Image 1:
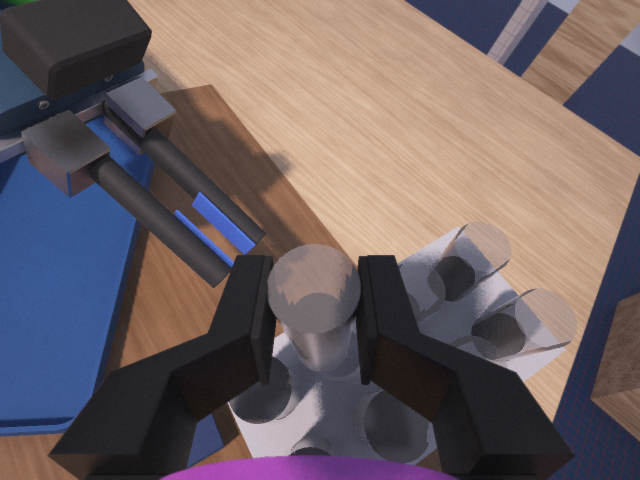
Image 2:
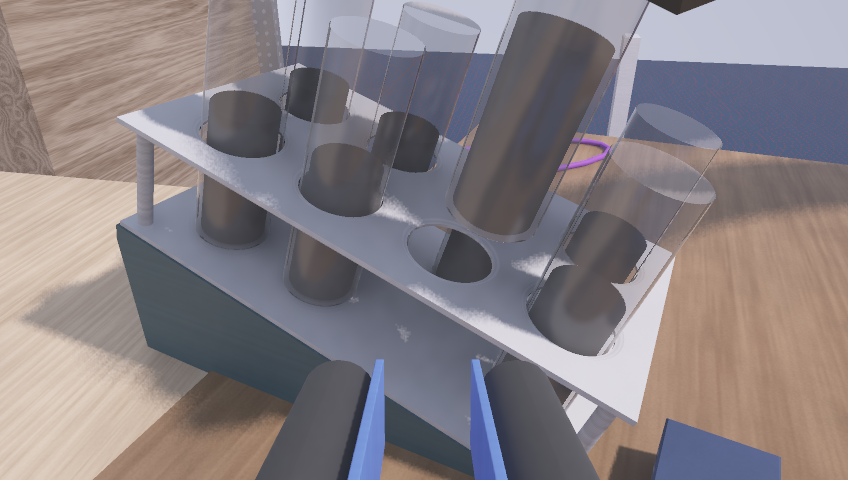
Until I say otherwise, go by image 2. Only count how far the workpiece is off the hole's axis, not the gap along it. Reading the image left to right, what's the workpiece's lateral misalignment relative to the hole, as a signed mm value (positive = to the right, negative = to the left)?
+6 mm
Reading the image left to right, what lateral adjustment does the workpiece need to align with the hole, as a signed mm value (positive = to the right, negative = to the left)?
-6 mm
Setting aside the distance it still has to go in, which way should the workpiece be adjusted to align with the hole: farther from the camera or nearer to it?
Farther
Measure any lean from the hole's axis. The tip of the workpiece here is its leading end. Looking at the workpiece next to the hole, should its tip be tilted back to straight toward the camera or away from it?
Its tip should be tilted back toward the camera.
